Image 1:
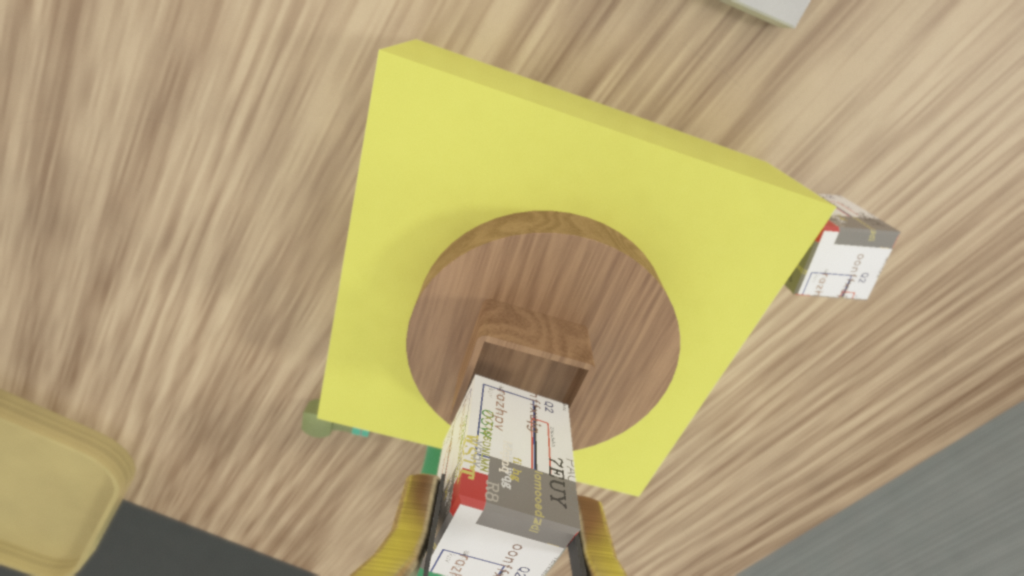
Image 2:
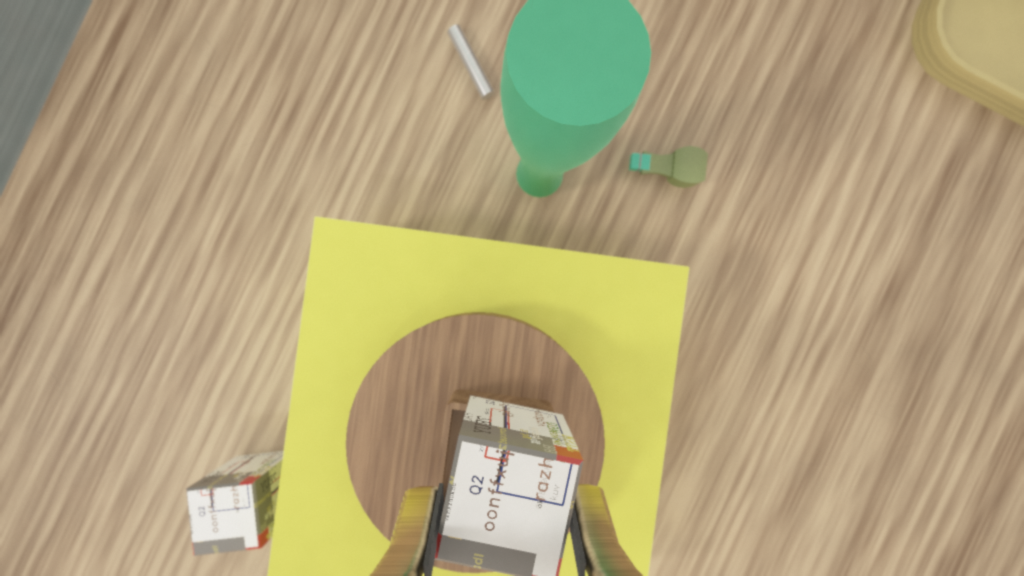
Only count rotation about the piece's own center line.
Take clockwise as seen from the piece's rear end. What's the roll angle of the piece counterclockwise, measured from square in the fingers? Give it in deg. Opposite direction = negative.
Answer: -12
